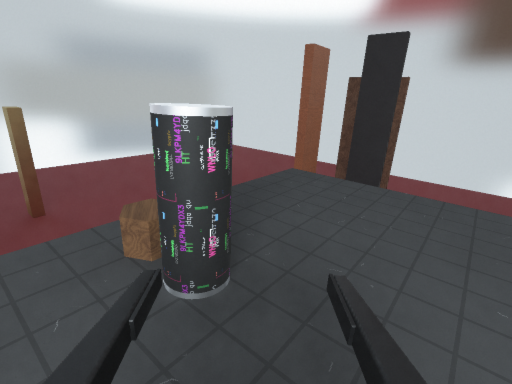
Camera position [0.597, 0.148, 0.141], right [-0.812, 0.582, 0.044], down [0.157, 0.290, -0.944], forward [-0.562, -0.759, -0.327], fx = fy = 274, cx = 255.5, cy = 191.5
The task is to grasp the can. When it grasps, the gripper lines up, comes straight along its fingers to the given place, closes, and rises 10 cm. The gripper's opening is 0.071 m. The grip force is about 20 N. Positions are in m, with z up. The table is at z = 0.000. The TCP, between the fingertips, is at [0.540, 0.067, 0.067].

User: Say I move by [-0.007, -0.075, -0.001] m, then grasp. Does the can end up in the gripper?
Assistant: No
